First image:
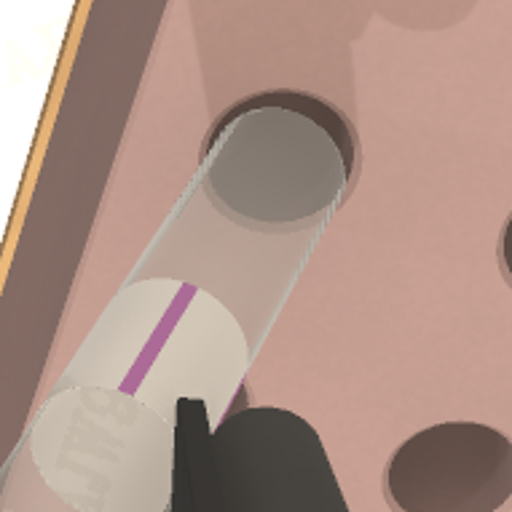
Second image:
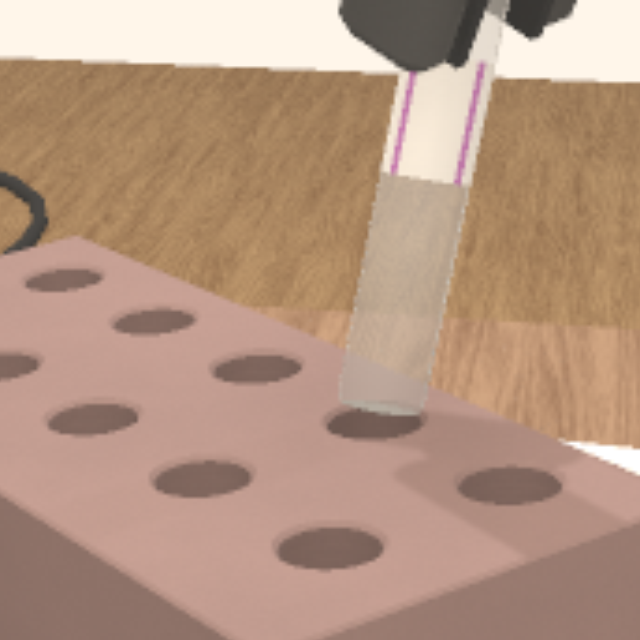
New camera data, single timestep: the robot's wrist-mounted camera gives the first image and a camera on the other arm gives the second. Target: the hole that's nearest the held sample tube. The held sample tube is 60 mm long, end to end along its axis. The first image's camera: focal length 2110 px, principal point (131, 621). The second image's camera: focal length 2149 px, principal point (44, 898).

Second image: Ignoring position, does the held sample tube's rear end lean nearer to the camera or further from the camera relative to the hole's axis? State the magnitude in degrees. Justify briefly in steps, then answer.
If it were straight, the held sample tube would be seen about 69° from end-on
It's seen about 83° from end-on
Its rear end leans 83 - 69 = 14° further from the camera, so its leading end points nearer to the camera
So: 14° further

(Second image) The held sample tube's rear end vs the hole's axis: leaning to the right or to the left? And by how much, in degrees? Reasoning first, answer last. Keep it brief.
Leading end at (378, 407)
30 mm back along its center line: (425, 176)
If it were straight, that would be at (378, 183)
The difference has a component of 48.5 px to the right
At about 7.83 px/mm, that's 48.5 / 7.83 = 6.2 mm
Its rear end leans asin(6.2 / 30) = 12° that way, so its leading end points to the left
So: 12° right
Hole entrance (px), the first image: (280, 162)
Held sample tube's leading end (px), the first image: (281, 165)
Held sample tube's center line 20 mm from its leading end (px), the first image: (212, 282)
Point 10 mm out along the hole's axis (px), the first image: (285, 223)
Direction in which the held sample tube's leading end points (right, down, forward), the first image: [0.33, -0.62, 0.71]
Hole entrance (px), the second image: (374, 419)
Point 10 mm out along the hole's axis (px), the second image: (373, 348)
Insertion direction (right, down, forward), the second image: [0.09, 0.83, 0.55]
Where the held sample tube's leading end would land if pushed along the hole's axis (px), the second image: (379, 420)
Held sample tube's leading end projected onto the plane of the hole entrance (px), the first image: (280, 154)

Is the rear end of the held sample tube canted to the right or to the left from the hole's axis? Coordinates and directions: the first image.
Left
